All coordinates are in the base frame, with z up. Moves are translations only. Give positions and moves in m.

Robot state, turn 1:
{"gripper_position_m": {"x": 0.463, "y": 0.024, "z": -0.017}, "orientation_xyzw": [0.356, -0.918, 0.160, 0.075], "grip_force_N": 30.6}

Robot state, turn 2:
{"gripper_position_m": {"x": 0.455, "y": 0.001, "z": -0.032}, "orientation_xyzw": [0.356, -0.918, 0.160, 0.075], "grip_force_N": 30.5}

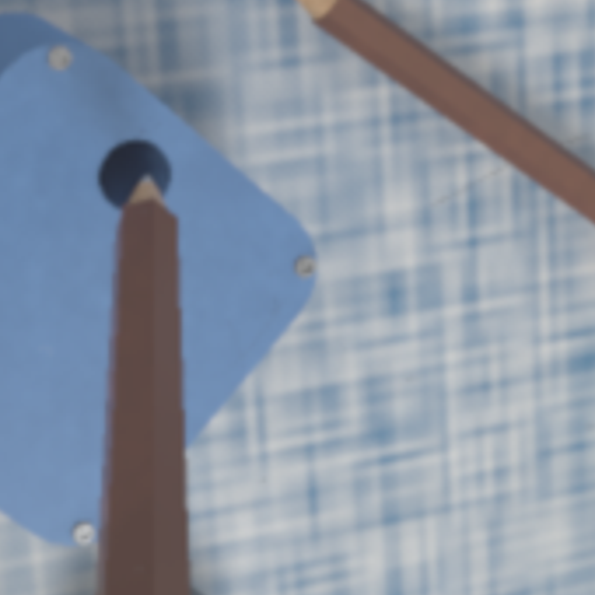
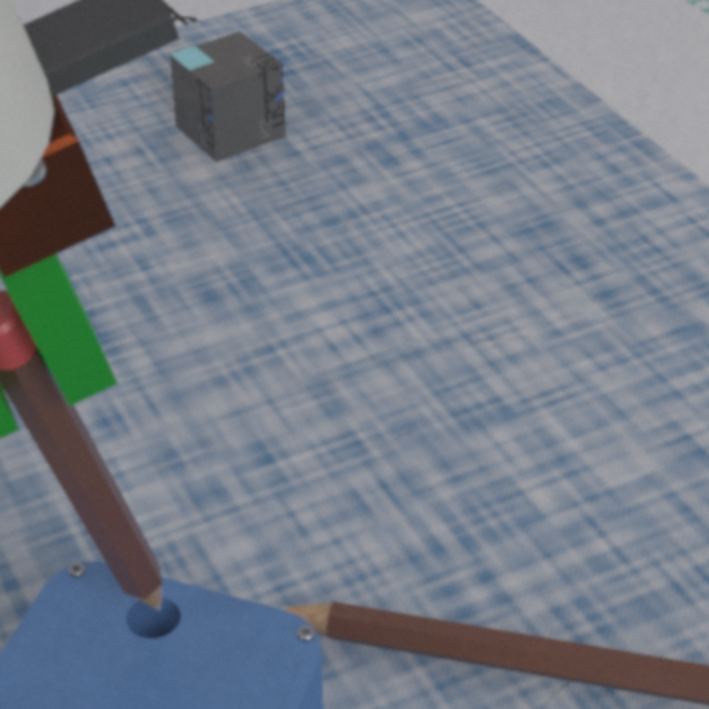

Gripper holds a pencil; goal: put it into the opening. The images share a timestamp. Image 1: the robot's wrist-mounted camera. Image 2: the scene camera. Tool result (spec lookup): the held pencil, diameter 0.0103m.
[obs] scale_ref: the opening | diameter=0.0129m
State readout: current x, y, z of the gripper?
{"x": 0.455, "y": 0.001, "z": -0.032}
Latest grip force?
30.5 N
